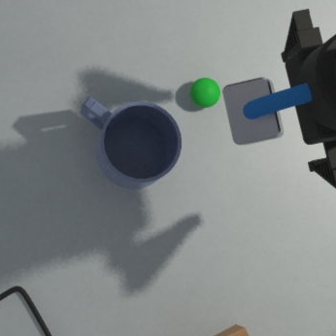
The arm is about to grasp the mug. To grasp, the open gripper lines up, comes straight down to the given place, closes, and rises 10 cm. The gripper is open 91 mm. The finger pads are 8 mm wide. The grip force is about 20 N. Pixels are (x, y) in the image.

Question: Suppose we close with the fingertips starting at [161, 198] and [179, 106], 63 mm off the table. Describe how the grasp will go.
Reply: It slips out as the fingers close.
